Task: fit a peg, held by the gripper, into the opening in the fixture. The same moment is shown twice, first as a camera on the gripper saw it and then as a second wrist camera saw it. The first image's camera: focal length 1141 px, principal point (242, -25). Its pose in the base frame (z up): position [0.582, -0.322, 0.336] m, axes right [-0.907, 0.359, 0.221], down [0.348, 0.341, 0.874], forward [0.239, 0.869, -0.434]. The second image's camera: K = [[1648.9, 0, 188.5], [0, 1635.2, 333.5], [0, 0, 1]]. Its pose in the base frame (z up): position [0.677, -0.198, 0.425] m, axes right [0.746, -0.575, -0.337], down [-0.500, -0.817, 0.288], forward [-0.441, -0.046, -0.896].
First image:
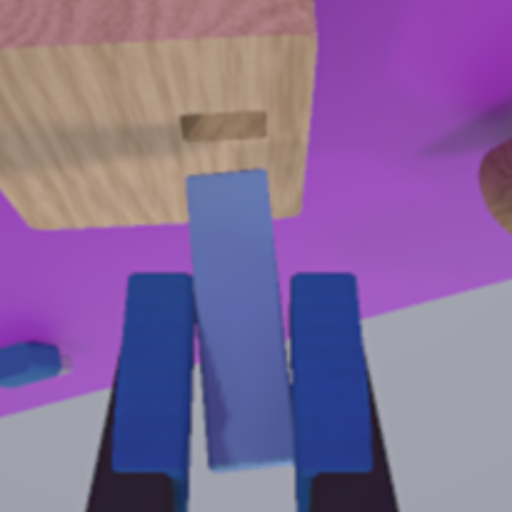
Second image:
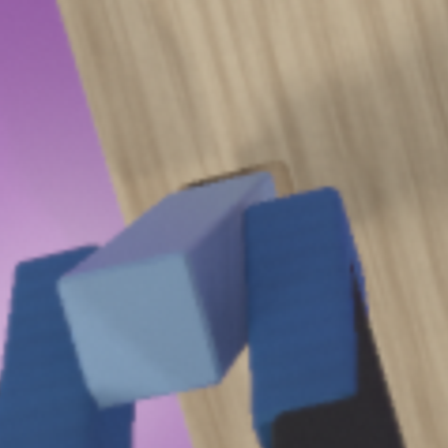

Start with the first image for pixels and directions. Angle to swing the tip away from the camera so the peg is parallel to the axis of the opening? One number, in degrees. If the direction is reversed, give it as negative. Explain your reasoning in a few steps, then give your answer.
If it were straight, the peg would be seen about 74° from end-on
It's seen about 74° from end-on
Its back end leans 74 - 74 = 0°
Answer: 0
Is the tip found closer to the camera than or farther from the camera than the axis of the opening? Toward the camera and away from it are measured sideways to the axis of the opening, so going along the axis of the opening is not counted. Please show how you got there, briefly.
The first image: tip at (226, 182), opening at (224, 126)
The second image: tip at (231, 235), opening at (244, 228)
Let g be the gap along the axis, d the offset away from the first image's camera, and s the offset to the right in the first image
s ≈ 0.0 mm
In the first image it looks 6.4 mm out along the axis: 0.95 g + 0.32 d = 6.4
In the second image it looks -0.6 mm across the axis (right is positive): -0.77 d - 0.64 s = -0.6
Solving: g = 6.5 mm, d = 0.8 mm
Answer: farther
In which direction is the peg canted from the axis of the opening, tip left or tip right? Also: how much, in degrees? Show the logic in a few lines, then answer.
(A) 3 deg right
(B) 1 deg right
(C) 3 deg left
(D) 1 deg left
Tip at (226, 182)
30 mm back along its center line: (252, 460)
If it were straight, that would be at (237, 461)
The difference has a component of 15.2 px right
At about 9.53 px/mm, that's 15.2 / 9.53 = 1.6 mm
Its back end leans asin(1.6 / 30) = 3° that way, so its tip points left
Answer: C
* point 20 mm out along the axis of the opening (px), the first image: (231, 299)
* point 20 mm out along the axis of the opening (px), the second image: (207, 279)
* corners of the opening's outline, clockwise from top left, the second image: (172, 187), (285, 157), (317, 270), (205, 298)
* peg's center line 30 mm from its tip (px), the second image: (141, 329)
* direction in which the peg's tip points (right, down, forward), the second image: [0.22, -0.27, 0.94]
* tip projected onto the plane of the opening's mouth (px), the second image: (242, 220)
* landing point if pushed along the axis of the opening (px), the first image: (224, 128)
